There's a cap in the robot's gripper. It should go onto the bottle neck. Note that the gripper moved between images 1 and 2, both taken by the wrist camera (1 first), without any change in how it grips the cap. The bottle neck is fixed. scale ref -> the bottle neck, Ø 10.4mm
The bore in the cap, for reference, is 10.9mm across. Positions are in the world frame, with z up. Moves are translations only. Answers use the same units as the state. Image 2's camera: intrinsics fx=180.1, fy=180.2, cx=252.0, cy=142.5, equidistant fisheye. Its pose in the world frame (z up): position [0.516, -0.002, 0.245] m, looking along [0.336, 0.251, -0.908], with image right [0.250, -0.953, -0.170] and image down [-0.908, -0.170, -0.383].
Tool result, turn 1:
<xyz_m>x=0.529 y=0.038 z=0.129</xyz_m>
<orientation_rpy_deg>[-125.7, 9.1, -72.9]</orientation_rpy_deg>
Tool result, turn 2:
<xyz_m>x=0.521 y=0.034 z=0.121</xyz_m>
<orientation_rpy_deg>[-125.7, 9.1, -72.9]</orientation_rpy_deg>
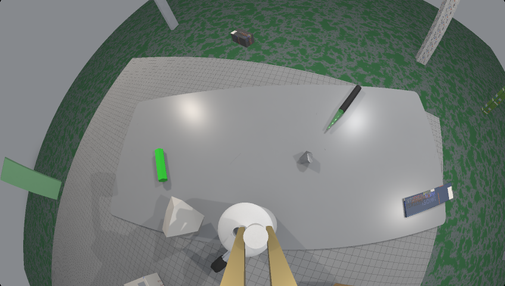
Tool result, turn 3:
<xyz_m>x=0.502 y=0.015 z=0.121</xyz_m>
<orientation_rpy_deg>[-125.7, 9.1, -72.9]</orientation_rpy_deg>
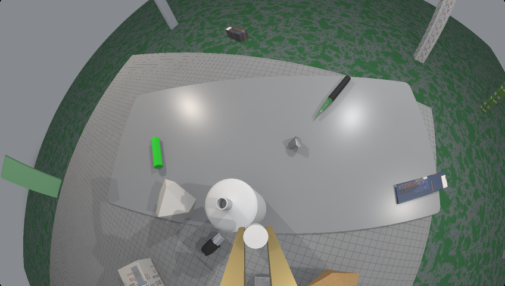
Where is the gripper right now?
x=0.502 y=0.015 z=0.121

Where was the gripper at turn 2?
x=0.521 y=0.034 z=0.121

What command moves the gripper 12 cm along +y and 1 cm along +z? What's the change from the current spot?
x=0.000 y=0.120 z=0.010
